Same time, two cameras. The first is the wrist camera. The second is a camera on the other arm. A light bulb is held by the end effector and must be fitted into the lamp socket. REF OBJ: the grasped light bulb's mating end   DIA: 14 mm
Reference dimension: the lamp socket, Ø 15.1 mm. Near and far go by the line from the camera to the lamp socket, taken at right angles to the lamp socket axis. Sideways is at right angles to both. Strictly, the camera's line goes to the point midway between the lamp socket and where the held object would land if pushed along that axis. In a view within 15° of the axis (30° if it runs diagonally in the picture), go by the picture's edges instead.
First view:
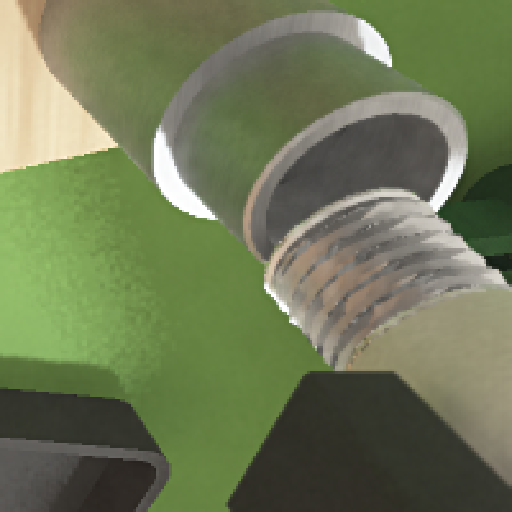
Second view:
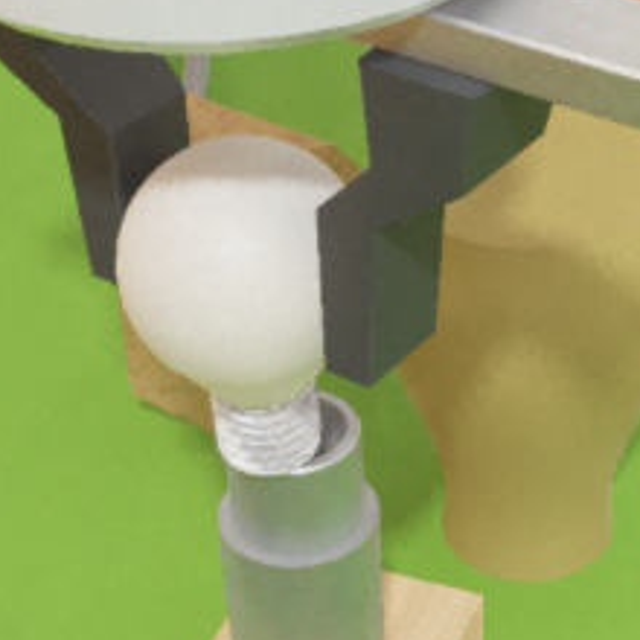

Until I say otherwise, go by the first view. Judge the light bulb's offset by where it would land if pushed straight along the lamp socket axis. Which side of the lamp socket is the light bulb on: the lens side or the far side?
the far side

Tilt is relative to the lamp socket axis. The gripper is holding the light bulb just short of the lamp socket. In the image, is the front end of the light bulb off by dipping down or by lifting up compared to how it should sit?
up

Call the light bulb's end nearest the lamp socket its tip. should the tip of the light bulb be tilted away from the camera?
yes

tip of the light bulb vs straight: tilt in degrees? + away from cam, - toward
-9°

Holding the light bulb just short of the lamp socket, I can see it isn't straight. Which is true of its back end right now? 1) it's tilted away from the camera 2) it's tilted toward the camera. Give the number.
1

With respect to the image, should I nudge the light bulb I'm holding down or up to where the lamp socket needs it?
up

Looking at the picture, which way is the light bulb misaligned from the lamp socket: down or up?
Down

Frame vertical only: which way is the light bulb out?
Toward the bottom
